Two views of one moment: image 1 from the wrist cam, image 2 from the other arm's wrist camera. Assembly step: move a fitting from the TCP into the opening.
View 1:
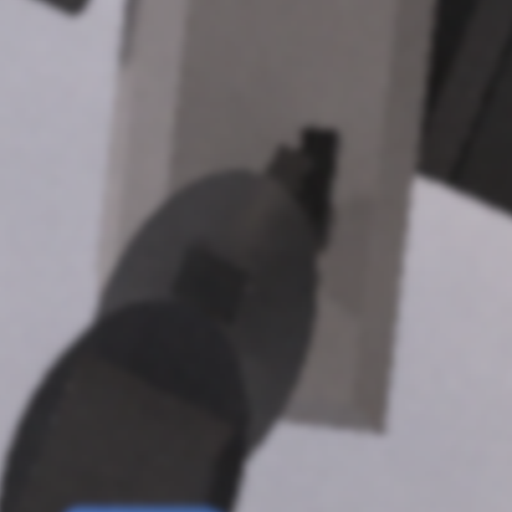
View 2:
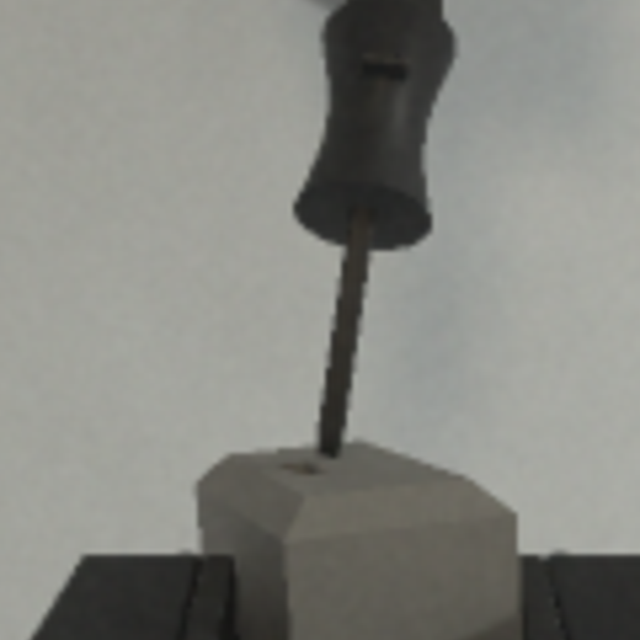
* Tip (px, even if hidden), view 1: [280, 189]
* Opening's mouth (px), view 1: [314, 190]
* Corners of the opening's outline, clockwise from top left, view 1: [300, 125], [342, 130], [328, 255], [287, 250]
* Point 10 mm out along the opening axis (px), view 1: [330, 247]
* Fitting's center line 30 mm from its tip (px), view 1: [121, 477]
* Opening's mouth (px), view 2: [303, 467]
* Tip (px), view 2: [327, 453]
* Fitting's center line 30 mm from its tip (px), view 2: [387, 51]
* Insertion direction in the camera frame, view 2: [0.06, 0.96, 0.29]
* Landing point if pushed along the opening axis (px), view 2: [328, 464]
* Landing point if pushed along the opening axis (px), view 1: [279, 185]
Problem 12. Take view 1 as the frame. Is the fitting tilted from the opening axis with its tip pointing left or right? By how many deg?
Right, 18°
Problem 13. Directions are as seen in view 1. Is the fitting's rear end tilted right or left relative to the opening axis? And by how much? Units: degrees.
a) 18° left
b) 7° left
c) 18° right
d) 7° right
a
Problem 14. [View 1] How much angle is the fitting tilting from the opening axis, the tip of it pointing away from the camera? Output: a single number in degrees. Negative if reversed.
-5
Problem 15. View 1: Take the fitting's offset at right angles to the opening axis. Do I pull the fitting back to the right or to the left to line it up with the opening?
right
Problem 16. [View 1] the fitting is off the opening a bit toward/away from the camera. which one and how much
toward, 0.7 mm
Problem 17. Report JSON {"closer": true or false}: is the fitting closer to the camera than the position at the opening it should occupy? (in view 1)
{"closer": true}
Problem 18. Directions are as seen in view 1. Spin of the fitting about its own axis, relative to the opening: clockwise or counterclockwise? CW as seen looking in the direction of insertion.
Clockwise
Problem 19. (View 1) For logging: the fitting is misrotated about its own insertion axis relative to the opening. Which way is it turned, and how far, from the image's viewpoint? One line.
clockwise 16 degrees
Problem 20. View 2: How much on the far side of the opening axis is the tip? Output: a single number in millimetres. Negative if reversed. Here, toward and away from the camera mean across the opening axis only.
0.4
